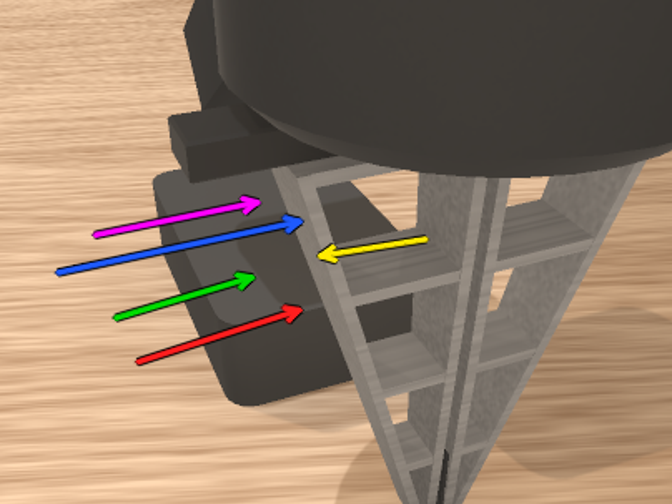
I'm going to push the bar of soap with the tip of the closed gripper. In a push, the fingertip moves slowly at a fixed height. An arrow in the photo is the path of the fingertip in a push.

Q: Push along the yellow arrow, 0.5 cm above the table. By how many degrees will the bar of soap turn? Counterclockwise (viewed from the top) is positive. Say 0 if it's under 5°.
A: 7
